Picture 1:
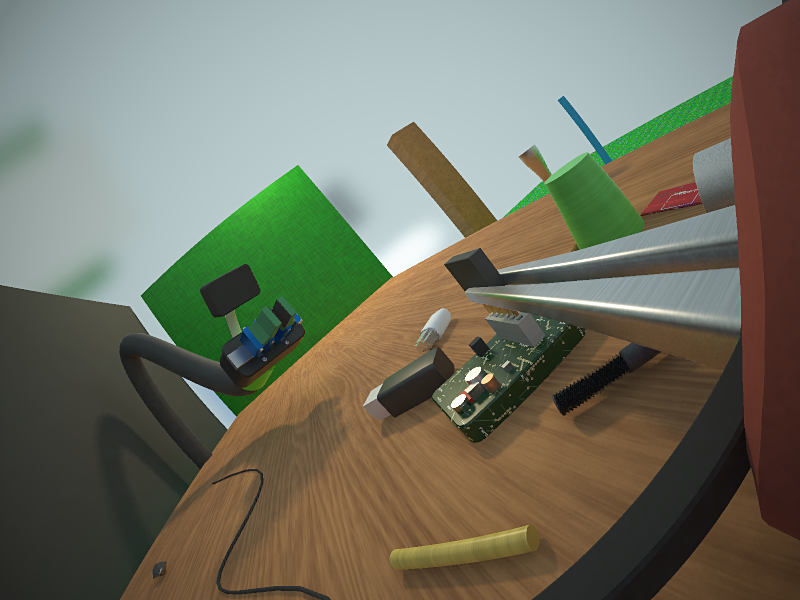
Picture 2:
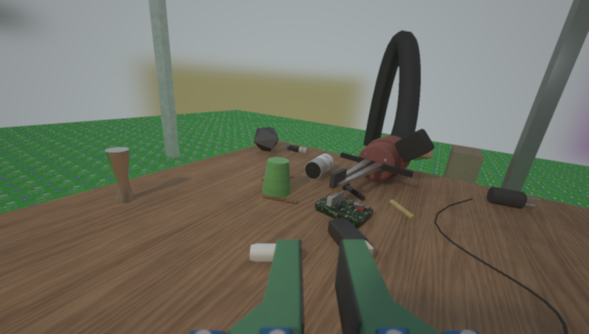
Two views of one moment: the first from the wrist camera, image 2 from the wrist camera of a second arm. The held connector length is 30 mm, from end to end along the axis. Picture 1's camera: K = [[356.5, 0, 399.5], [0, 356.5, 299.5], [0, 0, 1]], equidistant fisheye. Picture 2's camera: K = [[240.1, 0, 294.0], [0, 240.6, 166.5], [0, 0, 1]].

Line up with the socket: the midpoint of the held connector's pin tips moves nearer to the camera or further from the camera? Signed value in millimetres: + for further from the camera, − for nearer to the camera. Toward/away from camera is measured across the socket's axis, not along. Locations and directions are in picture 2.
0

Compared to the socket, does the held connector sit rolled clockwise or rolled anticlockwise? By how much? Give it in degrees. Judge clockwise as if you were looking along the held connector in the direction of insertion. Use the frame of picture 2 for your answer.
0 degrees

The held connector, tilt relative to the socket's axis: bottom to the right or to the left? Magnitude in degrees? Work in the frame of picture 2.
Right, 1 degree

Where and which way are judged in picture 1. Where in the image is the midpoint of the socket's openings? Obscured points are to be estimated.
(505, 316)

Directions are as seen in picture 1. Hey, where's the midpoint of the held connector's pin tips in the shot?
(502, 313)

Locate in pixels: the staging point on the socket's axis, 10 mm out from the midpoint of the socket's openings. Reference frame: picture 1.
(491, 298)

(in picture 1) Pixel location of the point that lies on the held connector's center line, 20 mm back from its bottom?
(475, 276)

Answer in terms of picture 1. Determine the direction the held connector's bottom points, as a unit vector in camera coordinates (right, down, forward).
[0.63, 0.77, 0.12]

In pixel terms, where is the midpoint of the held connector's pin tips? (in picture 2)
(336, 192)

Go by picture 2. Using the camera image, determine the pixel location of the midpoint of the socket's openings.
(336, 193)

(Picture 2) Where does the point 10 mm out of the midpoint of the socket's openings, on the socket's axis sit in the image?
(337, 186)

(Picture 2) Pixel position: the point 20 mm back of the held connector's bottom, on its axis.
(338, 178)

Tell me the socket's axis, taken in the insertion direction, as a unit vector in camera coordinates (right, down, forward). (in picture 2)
[-0.07, 0.94, 0.33]

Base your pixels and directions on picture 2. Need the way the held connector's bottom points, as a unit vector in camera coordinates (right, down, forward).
[-0.06, 0.95, 0.32]

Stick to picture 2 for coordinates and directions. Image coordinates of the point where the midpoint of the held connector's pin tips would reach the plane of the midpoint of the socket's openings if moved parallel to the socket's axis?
(336, 193)

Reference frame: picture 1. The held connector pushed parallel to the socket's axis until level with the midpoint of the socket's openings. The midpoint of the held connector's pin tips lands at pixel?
(504, 316)
